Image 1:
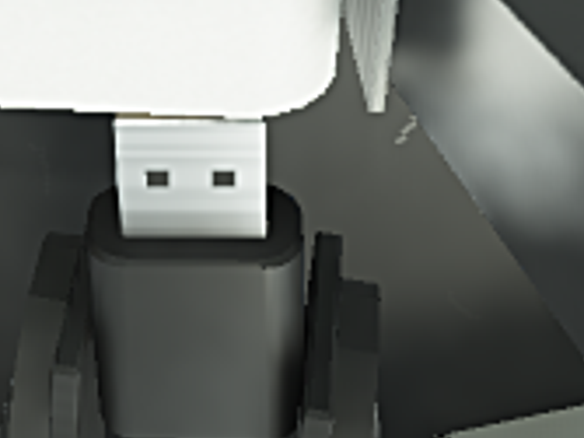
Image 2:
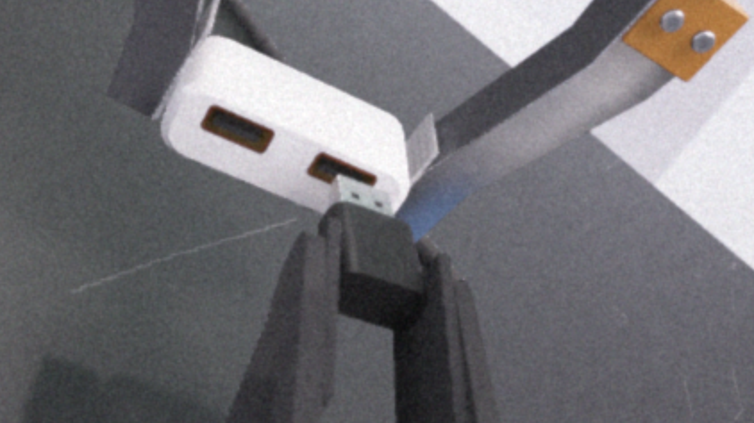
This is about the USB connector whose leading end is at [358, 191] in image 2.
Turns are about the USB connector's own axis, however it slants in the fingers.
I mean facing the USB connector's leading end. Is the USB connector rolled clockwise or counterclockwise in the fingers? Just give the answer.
counterclockwise
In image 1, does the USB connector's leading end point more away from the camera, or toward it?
toward
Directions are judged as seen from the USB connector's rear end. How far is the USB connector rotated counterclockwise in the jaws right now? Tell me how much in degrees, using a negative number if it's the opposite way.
-5.8
